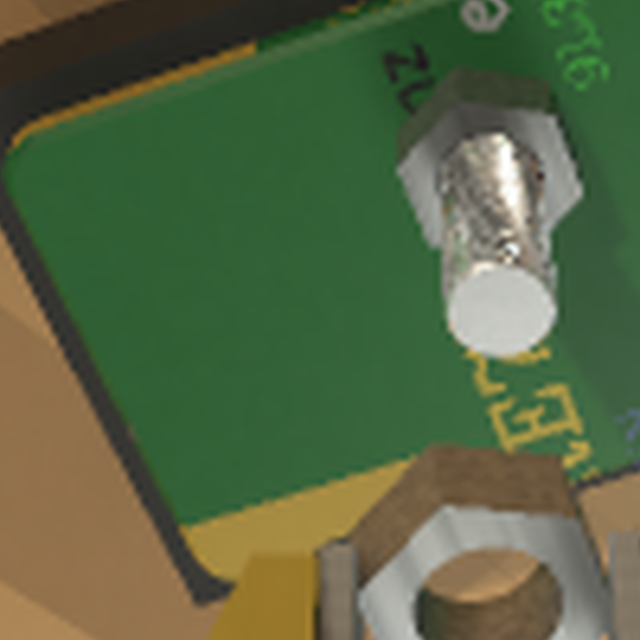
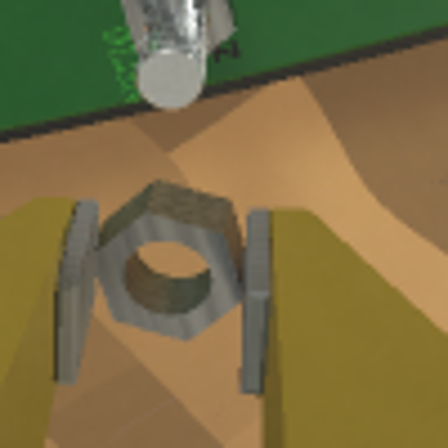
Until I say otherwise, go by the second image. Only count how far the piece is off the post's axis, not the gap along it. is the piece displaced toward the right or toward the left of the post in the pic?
toward the right

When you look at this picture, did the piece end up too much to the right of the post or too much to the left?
right

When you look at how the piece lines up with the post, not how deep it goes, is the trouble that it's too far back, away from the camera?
Yes

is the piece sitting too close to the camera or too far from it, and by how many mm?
too far from the camera, 3 mm
